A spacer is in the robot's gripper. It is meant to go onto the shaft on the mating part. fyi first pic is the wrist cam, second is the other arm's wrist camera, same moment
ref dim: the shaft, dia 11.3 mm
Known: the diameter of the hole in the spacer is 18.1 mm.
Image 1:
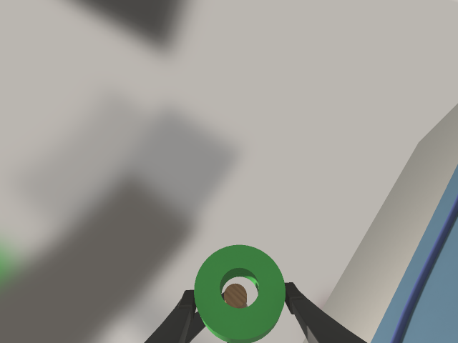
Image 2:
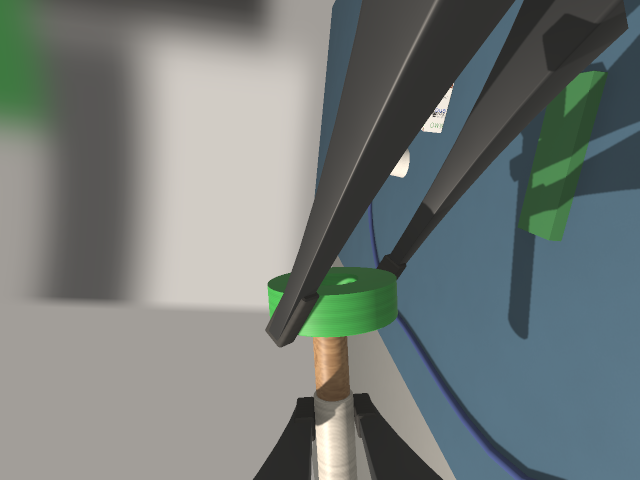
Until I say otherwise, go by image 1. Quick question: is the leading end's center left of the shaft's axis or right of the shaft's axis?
right
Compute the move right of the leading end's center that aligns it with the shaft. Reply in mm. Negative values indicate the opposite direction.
-2.1
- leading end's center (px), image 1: (239, 295)
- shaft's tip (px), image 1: (235, 295)
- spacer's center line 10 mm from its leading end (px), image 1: (239, 288)
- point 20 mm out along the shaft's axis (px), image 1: (234, 281)
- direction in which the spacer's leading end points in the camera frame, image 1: [0.04, 0.65, 0.76]
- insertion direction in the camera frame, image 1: [0.04, 0.65, 0.76]
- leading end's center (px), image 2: (333, 314)
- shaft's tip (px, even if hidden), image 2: (328, 317)
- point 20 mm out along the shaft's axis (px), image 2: (325, 257)
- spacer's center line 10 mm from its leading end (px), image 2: (331, 284)
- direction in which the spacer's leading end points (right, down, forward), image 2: [0.06, 0.99, 0.11]
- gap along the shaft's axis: 0.4 mm
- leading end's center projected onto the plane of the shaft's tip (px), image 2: (333, 315)
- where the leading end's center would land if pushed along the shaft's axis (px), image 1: (239, 295)
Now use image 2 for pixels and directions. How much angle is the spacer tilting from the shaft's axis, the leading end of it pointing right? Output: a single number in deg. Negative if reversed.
0
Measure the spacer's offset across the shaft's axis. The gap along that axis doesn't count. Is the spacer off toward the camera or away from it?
away
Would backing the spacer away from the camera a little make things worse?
Yes
